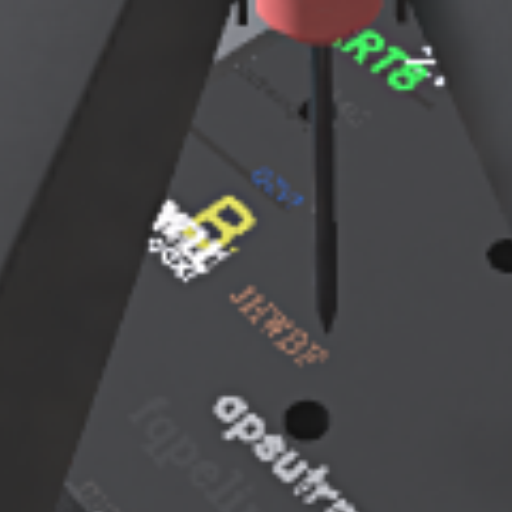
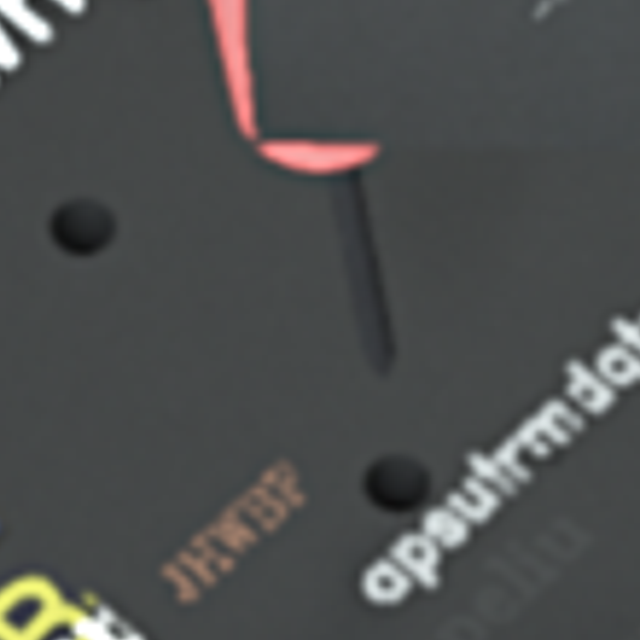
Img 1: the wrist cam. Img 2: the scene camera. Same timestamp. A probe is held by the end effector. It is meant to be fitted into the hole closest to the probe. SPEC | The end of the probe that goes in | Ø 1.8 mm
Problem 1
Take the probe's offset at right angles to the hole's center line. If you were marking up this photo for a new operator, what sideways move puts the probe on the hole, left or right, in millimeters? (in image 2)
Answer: Right, 1 mm
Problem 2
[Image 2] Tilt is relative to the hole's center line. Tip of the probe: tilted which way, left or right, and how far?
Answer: 7.0° to the right
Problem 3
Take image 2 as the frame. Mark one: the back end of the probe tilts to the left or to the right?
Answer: left
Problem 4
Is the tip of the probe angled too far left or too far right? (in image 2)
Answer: Too far right
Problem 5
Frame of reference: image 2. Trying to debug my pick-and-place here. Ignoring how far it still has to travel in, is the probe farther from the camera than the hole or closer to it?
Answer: Farther
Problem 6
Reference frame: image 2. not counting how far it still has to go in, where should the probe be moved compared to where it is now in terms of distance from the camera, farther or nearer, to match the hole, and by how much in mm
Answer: nearer, 2 mm
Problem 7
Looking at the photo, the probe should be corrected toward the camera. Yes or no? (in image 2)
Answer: Yes
